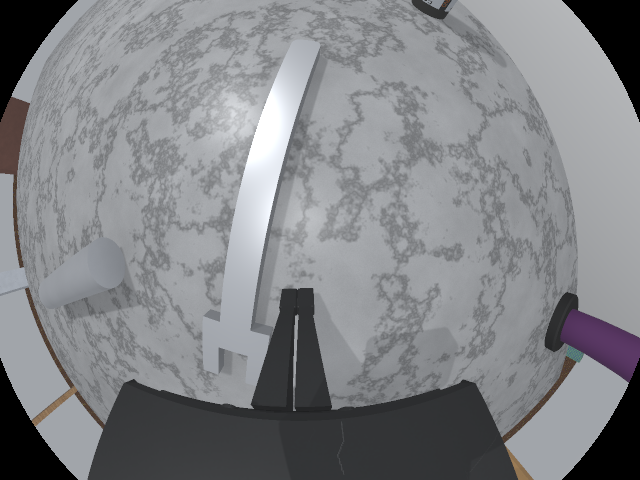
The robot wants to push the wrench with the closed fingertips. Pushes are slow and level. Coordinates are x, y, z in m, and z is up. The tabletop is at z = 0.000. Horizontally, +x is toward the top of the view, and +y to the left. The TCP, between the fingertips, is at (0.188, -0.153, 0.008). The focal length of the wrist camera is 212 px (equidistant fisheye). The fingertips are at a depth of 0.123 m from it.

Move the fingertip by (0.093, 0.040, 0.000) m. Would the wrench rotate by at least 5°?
Yes

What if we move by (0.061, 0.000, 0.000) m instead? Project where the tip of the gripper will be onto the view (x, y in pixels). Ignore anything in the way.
(297, 188)

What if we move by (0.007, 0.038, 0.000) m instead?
(236, 279)

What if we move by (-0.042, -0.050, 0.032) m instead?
(389, 376)

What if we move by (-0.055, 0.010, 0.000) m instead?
(286, 365)
